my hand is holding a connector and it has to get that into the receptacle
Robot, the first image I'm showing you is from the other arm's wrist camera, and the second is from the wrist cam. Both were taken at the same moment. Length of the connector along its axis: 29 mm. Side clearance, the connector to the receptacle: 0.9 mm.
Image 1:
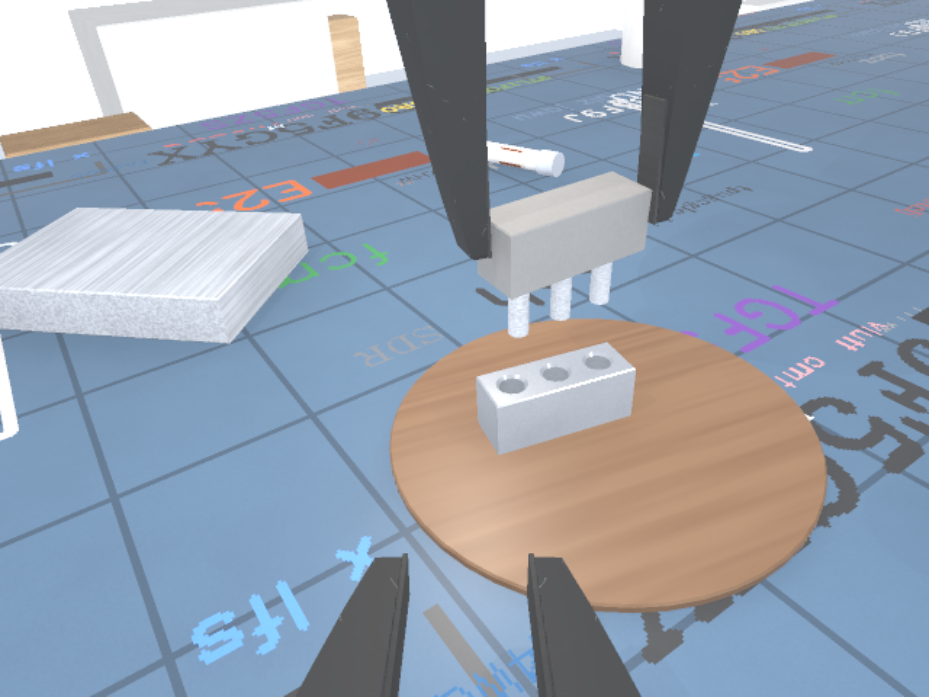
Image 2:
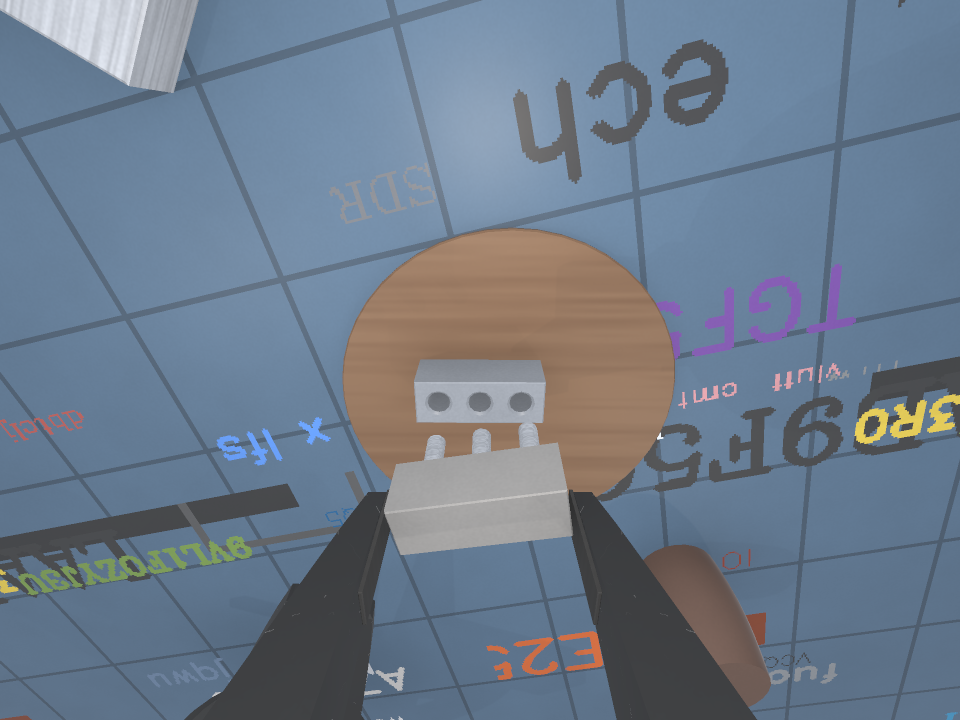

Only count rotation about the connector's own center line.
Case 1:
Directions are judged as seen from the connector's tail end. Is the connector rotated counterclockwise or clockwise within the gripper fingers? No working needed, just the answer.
Counterclockwise
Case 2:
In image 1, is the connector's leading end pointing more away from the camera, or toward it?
Away
